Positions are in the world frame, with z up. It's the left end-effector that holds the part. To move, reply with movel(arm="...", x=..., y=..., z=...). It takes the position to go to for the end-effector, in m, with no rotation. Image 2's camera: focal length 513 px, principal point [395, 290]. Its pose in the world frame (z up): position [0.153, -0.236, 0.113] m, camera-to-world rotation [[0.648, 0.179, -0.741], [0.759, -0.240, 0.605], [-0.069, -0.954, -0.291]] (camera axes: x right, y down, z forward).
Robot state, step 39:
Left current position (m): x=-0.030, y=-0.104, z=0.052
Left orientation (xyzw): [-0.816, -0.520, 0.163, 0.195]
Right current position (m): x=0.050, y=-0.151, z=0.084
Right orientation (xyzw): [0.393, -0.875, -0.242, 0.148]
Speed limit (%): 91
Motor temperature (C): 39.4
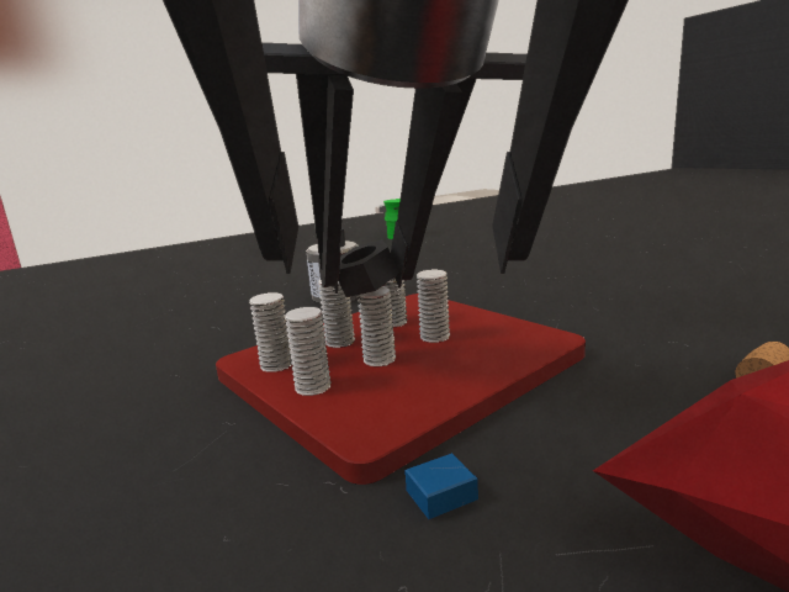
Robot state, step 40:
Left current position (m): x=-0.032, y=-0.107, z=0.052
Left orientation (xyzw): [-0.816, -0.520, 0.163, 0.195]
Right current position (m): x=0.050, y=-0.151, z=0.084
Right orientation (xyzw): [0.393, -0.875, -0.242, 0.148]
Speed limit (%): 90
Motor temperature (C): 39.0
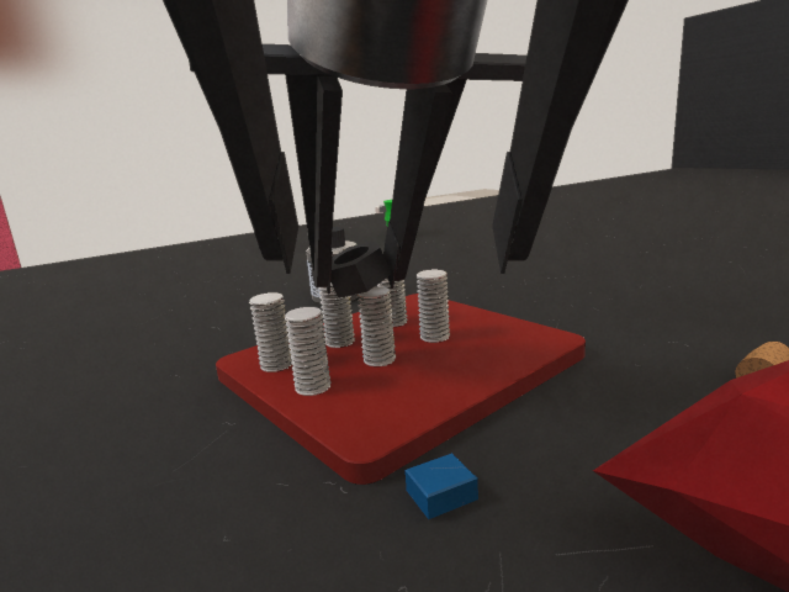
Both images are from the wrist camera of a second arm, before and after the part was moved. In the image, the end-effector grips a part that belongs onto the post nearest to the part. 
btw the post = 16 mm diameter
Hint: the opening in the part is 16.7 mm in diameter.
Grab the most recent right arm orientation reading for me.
[0.393, -0.875, -0.242, 0.148]

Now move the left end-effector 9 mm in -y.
movel(arm="left", x=-0.032, y=-0.116, z=0.052)
